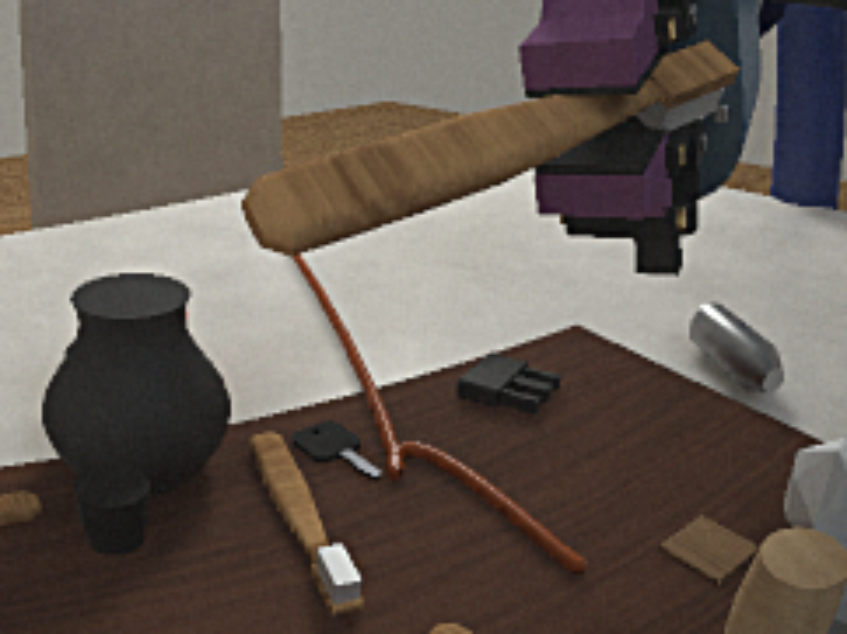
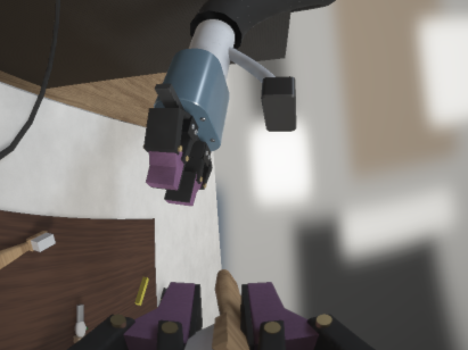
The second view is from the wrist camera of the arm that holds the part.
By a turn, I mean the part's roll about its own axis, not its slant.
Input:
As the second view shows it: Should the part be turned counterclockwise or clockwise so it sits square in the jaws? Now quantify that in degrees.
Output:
31.8 degrees clockwise

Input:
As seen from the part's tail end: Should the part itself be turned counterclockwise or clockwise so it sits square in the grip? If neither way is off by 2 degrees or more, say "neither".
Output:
clockwise
